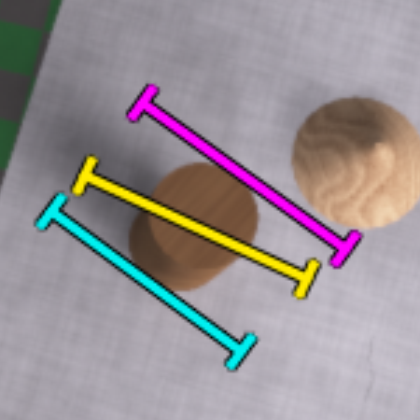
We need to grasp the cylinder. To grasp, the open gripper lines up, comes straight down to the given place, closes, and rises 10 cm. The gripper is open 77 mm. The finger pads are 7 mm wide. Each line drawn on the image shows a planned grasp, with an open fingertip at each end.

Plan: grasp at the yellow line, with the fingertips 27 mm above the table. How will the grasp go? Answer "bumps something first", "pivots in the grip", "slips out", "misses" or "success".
success
